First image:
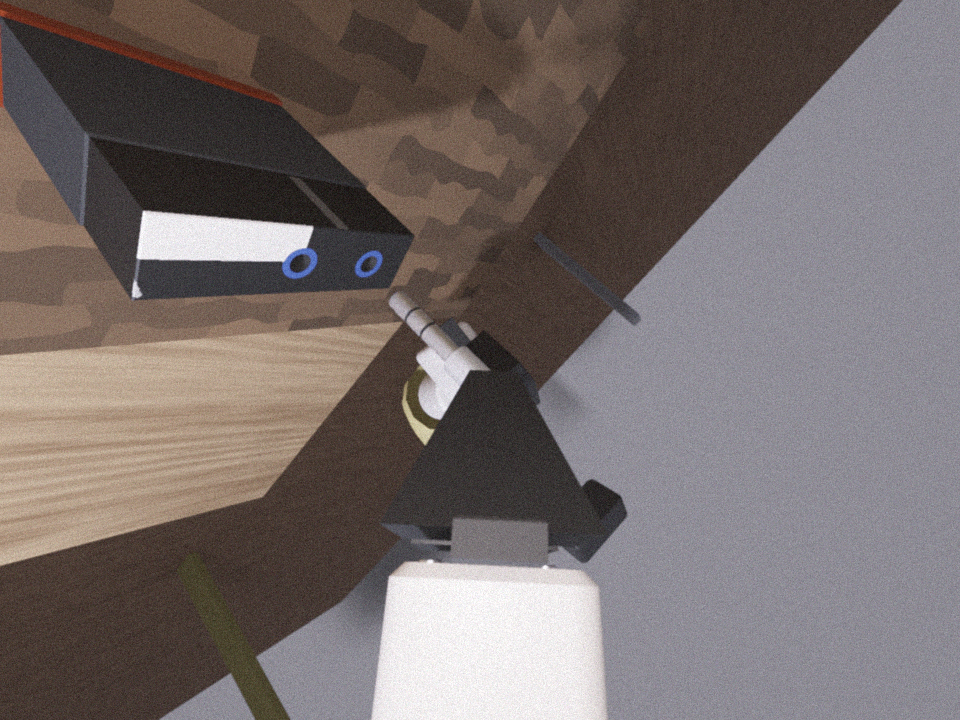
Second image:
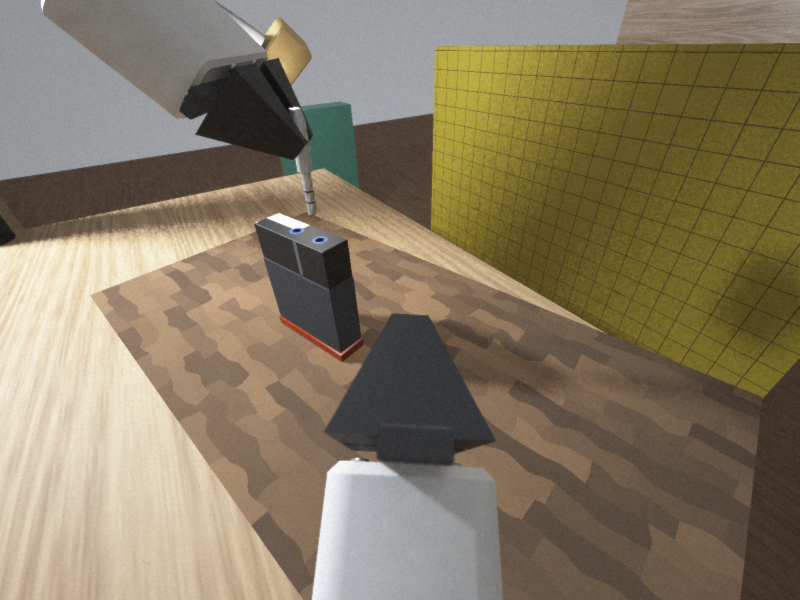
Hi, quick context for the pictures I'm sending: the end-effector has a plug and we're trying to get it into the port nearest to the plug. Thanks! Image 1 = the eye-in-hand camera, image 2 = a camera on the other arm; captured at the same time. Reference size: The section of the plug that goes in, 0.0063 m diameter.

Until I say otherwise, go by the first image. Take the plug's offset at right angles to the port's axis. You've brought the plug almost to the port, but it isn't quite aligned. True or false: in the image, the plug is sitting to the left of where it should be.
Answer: True
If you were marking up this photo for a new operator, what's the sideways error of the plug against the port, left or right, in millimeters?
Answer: Left, 1.3 mm
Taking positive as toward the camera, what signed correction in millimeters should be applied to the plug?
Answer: -2.8 mm
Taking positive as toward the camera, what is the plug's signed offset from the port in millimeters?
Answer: +2.8 mm
